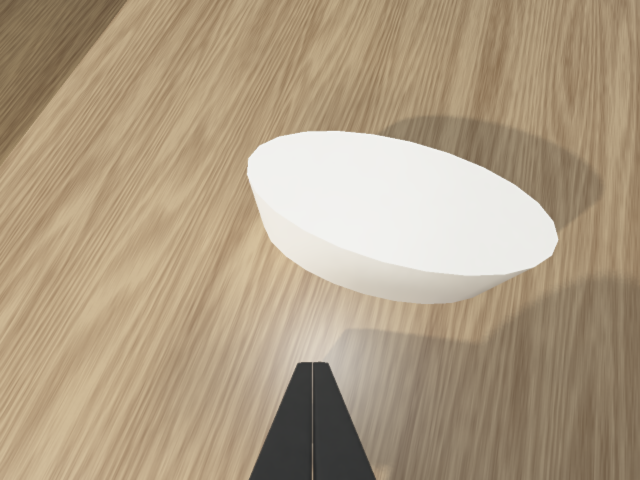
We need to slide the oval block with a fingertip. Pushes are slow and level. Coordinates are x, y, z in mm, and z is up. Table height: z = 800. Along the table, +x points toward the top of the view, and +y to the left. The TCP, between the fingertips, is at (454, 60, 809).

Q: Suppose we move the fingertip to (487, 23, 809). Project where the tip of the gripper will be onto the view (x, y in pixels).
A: (415, 268)

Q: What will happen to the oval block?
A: It slides, and turns counterclockwise by about 20° (seen from above).
